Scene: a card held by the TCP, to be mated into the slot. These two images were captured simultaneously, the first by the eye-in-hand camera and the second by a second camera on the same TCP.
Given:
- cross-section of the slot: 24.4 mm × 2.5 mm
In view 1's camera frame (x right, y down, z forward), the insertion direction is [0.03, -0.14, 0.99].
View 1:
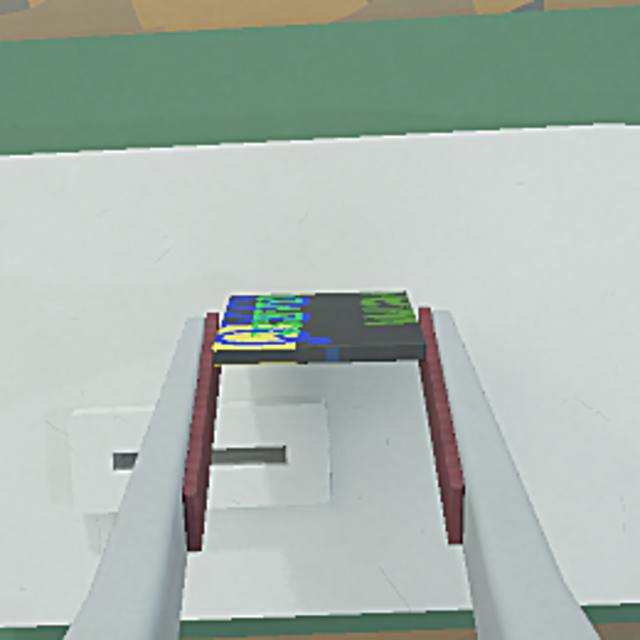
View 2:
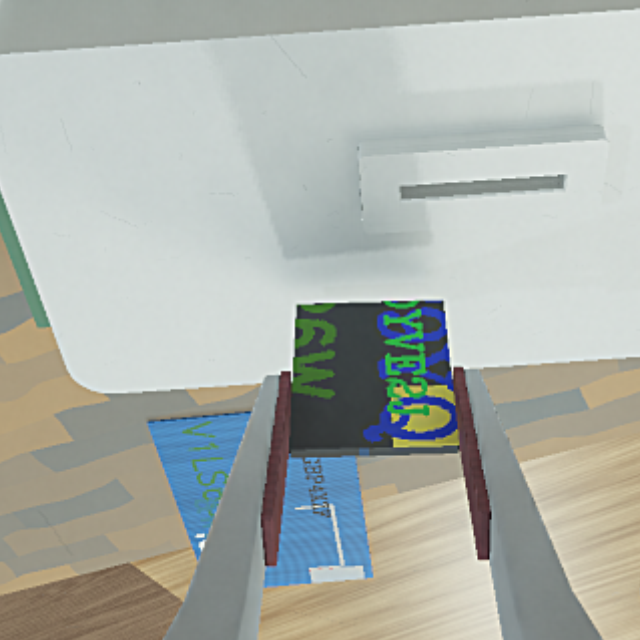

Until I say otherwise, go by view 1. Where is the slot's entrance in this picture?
[199, 459]
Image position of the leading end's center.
[318, 300]
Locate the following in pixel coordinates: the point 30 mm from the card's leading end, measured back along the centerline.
[319, 350]
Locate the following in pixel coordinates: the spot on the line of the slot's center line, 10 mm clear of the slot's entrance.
[189, 478]
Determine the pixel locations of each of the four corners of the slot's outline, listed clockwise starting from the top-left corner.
[111, 454], [285, 446], [286, 464], [113, 471]
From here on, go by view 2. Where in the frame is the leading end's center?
[370, 305]
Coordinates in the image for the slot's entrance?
[482, 188]
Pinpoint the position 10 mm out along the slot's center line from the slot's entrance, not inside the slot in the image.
[491, 231]
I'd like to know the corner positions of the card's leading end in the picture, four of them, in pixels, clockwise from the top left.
[296, 303], [443, 298], [443, 308], [297, 313]
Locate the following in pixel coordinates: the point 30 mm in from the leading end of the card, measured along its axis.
[373, 441]
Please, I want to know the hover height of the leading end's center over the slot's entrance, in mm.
0.6 mm
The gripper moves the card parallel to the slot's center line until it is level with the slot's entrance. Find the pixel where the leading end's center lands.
[369, 303]
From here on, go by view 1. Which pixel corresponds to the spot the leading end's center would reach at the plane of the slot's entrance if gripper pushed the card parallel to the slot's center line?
[318, 300]
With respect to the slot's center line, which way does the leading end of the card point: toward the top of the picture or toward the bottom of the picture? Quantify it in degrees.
up, 3 deg
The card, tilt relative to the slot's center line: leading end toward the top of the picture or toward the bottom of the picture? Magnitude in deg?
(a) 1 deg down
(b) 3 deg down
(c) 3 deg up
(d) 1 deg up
c
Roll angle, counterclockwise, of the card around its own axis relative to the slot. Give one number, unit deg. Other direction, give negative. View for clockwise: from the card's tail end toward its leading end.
-1
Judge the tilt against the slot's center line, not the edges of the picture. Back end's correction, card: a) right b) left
b
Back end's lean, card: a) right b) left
a
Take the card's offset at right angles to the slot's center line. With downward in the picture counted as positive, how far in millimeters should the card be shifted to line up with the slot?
+22.6 mm
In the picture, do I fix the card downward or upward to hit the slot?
Fix it downward in the picture.
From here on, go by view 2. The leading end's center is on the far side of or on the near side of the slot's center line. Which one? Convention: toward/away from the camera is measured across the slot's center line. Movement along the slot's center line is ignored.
far side
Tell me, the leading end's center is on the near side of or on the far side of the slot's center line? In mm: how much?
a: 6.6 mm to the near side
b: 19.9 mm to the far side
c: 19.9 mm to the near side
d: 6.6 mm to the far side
b
